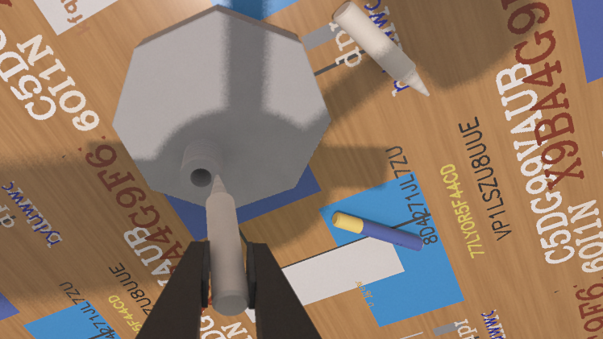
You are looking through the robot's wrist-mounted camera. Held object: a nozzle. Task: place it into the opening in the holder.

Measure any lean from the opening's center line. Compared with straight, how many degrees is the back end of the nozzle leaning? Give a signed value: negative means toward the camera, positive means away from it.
+4°
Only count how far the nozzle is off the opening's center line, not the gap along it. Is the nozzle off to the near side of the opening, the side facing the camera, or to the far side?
near
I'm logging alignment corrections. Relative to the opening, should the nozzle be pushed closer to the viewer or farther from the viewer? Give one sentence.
It should be pushed farther from the viewer.
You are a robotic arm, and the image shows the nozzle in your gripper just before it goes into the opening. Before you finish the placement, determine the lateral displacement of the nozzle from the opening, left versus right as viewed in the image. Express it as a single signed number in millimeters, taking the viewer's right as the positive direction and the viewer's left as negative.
+7.0 mm
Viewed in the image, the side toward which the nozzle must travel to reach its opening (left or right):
Left
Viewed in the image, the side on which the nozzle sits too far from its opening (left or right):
Right
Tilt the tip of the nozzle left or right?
Right
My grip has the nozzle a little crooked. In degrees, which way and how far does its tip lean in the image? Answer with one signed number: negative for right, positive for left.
5°
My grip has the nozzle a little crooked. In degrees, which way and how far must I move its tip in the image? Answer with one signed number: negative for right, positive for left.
-5°
